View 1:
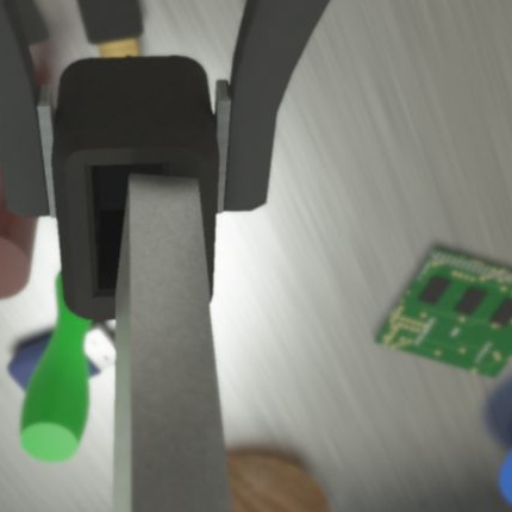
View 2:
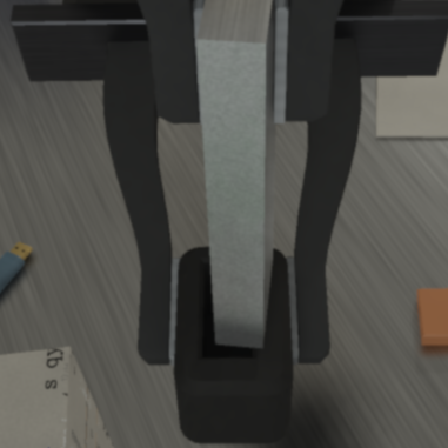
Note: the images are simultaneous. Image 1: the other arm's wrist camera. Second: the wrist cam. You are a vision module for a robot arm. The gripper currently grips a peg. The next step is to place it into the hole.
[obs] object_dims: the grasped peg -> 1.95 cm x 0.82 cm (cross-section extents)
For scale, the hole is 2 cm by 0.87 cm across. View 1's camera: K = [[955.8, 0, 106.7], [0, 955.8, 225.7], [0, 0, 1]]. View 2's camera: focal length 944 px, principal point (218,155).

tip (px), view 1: (154,239)
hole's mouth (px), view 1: (128,233)
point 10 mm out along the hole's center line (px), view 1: (129,284)
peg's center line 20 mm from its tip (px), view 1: (158,352)
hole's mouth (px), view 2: (227,305)
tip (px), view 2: (245,298)
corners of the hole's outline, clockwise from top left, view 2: (203,260), (250,260), (252,354), (201,355)
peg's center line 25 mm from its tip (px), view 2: (243,211)
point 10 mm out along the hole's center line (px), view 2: (226,273)
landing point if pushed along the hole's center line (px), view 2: (245,304)
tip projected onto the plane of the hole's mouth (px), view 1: (154,230)
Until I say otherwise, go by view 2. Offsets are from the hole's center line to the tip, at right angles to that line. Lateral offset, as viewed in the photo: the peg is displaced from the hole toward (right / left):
Right
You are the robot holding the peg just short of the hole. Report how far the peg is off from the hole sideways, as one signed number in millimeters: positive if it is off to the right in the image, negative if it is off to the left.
+3.3 mm
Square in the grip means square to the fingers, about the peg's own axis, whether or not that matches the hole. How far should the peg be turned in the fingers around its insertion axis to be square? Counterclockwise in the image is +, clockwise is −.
7°
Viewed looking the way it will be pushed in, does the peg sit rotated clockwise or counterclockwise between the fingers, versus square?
clockwise
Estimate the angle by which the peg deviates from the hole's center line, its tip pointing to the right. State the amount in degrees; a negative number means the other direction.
0
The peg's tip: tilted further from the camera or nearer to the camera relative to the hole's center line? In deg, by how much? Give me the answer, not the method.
0 deg
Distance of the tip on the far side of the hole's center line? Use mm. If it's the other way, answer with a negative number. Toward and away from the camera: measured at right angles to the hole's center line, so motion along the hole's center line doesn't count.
0.3
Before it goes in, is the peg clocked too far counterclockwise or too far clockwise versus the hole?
clockwise
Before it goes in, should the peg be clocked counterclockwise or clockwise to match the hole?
counterclockwise
